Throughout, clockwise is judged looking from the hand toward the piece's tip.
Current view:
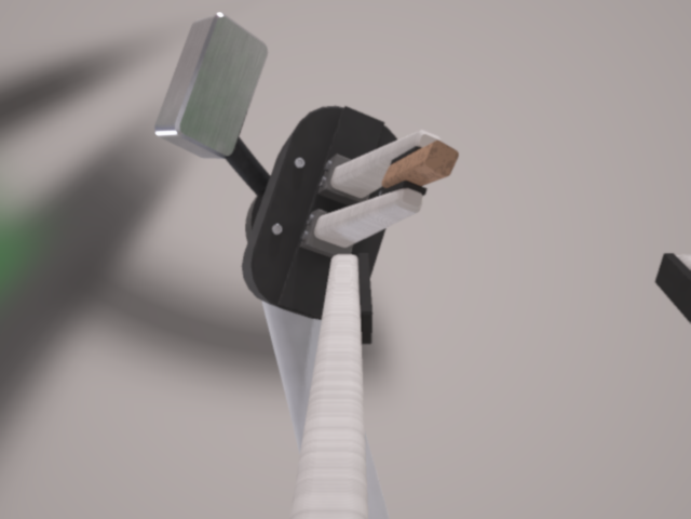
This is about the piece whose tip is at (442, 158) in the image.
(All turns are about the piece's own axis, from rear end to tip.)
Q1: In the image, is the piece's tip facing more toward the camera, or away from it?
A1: Toward

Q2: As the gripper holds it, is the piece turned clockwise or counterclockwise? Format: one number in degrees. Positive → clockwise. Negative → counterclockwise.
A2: -7.6
